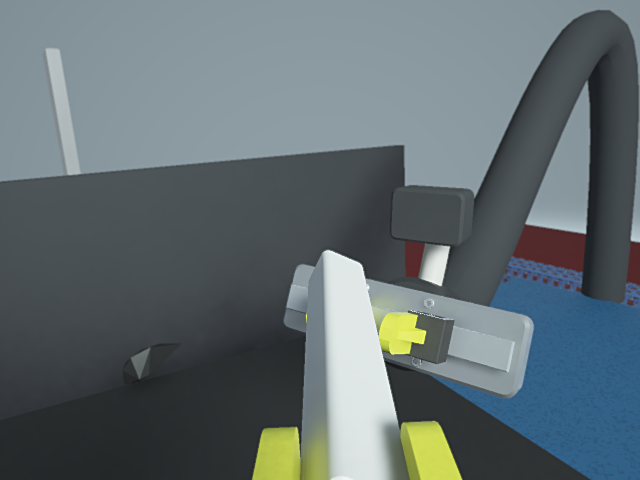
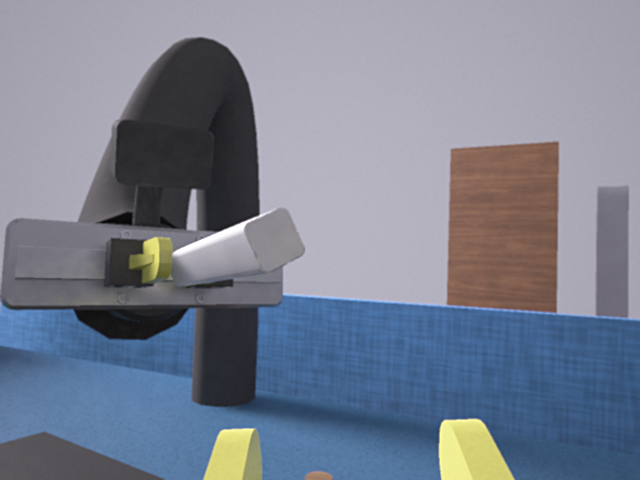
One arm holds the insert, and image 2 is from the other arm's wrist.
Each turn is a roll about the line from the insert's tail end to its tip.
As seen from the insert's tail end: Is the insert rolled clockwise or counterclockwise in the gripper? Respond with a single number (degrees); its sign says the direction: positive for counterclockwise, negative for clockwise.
-27

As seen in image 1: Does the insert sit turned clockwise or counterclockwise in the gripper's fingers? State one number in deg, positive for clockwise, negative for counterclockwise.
27
